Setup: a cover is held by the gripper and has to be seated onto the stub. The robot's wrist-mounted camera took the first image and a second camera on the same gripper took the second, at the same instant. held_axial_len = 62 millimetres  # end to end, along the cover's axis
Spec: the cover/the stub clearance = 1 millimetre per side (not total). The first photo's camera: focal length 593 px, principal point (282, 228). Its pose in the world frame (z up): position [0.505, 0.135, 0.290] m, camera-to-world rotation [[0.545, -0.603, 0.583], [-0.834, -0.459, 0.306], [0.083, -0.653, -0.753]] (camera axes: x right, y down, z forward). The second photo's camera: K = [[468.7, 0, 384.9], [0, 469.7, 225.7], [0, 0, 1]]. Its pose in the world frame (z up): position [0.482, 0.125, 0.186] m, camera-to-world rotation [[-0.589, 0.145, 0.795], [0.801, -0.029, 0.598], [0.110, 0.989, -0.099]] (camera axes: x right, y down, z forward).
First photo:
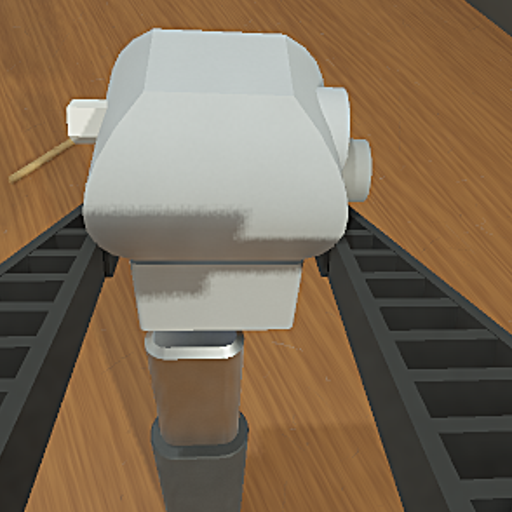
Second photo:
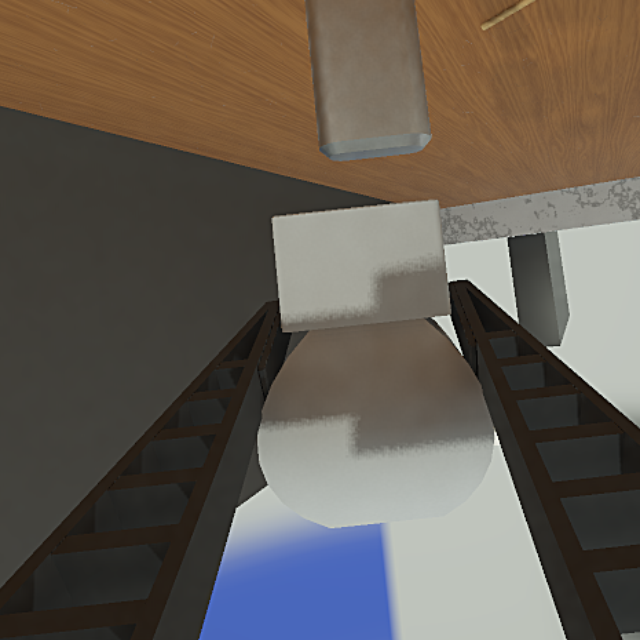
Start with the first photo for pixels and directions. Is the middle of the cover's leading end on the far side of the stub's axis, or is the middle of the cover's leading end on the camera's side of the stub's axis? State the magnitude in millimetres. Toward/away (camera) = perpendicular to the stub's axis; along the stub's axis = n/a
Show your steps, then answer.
The first photo: leading end at (217, 293), stub at (194, 335)
The second photo: leading end at (357, 211), stub at (376, 153)
Let g be the gap along the axis, d the offset away from the first photo's camera, and s the offset to the right in the first photo
s ≈ 5.7 mm
In the first photo it looks 9.2 mm out along the axis: 0.51 g + 0.86 d - 0.03 s = 9.2
In the second photo it looks 12.4 mm out along the axis: 0.97 g + 0.25 d + 0.01 s = 12.4
Solving: g = 11.7 mm, d = 4.0 mm
Answer: 4.0 mm to the far side
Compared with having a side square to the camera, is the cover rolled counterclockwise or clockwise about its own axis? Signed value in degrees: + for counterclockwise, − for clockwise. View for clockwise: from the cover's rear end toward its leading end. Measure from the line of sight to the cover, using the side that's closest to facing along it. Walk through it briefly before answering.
Across its leading end, its midline runs from (143, 294) to (289, 293)
Square to the camera, that would run from (143, 294) to (289, 293)
So it's rolled about 0°
Answer: 0
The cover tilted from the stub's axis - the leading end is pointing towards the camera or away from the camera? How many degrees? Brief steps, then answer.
Leading end at (217, 293)
50 mm back along its center line: (219, 123)
If it were straight, that would be at (217, 130)
The difference has a component of 7.6 px away from the camera
At about 3.69 px/mm, that's 7.6 / 3.69 = 2.1 mm
Its rear end leans asin(2.1 / 50) = 2° that way, so its leading end points towards the camera
Answer: 2° towards
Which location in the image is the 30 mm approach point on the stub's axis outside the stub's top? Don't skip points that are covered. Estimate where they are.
(190, 260)
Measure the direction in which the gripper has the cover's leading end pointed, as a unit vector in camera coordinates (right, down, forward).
[-0.08, 0.68, 0.72]
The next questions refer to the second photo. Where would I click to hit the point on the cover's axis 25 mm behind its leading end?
(369, 324)
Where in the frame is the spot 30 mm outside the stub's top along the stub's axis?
(391, 291)
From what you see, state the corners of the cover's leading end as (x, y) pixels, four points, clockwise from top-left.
(269, 216), (439, 198), (430, 208), (291, 223)
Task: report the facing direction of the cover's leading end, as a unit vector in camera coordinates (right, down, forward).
[-0.11, -0.99, 0.06]
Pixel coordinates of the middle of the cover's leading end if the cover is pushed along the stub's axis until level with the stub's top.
(352, 160)
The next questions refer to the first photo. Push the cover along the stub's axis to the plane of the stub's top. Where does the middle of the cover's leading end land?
(217, 320)
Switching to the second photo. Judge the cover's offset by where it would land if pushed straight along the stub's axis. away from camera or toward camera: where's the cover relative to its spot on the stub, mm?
away from camera, 4.3 mm
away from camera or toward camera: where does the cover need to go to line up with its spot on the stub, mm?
toward camera, 4.3 mm
